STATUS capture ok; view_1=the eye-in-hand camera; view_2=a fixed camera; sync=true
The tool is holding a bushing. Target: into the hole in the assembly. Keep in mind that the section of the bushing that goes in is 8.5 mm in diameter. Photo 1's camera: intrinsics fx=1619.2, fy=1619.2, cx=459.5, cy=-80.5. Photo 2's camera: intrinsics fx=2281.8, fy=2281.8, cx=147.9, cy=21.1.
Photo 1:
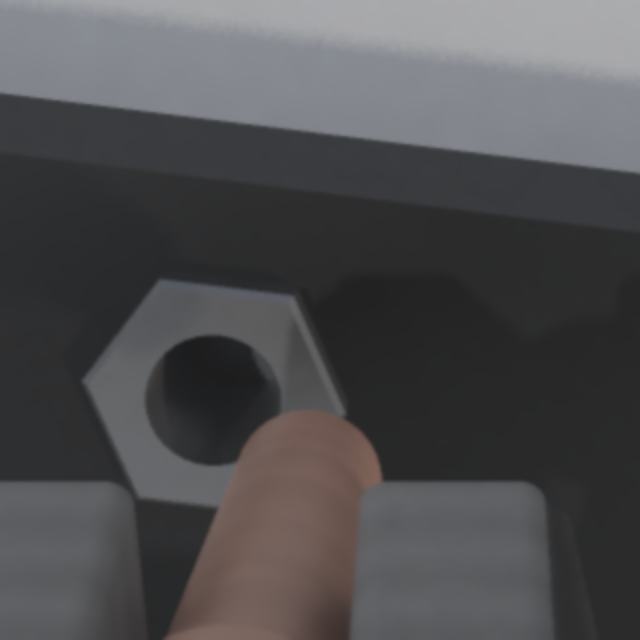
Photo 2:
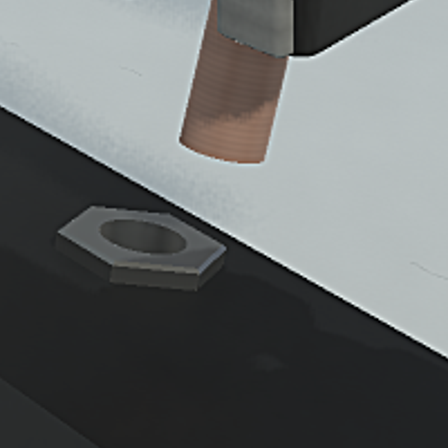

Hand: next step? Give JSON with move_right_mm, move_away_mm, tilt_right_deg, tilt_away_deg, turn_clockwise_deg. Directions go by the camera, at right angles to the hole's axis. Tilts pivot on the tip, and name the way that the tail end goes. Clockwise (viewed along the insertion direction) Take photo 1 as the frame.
{"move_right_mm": -7.0, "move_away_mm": 2.3, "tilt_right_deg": 2, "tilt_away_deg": 4, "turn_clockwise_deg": 0}
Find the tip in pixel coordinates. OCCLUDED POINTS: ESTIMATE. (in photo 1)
(308, 482)
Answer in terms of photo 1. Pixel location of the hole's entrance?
(213, 400)
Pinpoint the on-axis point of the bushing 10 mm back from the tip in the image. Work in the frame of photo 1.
(287, 557)
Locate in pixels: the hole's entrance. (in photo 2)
(143, 236)
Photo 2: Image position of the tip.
(222, 149)
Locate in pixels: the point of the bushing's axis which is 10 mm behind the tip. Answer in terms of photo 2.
(245, 49)
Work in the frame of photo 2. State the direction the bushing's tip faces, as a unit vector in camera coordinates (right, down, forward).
[-0.21, 0.96, 0.20]
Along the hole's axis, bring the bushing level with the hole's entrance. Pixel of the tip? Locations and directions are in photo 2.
(199, 263)
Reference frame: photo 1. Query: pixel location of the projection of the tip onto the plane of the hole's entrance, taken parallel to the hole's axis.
(326, 398)
